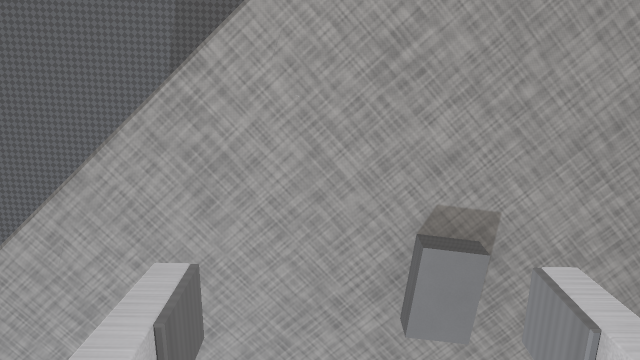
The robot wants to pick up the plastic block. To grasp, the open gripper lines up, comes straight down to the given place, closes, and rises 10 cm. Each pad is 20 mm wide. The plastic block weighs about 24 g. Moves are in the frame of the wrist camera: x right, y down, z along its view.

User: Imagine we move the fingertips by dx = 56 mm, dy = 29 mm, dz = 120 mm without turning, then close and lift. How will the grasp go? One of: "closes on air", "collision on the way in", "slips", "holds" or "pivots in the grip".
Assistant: holds

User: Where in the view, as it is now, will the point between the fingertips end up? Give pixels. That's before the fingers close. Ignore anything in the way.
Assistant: (452, 298)

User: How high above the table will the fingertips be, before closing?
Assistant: 12 mm

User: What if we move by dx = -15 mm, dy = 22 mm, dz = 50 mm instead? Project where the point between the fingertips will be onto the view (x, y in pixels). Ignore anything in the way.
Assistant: (308, 329)

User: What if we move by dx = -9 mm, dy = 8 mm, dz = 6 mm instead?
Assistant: (328, 330)

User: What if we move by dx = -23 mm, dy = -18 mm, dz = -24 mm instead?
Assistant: (256, 240)
